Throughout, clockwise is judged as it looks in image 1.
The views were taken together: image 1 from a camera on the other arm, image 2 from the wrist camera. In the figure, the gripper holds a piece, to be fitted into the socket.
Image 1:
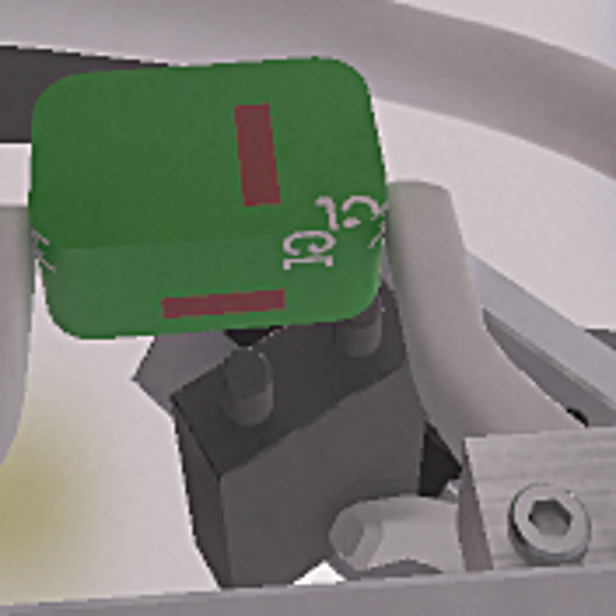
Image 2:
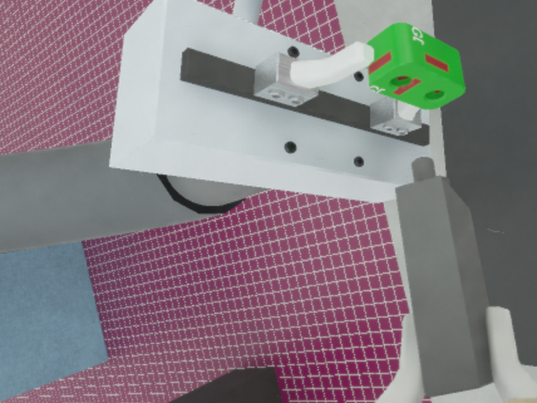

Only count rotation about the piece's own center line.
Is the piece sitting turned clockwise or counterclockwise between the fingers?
Clockwise
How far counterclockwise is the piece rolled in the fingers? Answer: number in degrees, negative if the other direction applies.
-14.4
